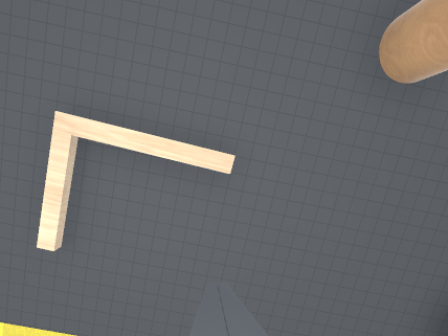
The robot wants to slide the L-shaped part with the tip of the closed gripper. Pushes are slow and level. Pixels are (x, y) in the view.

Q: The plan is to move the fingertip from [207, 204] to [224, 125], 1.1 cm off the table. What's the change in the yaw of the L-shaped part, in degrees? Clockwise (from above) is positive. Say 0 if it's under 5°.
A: -18
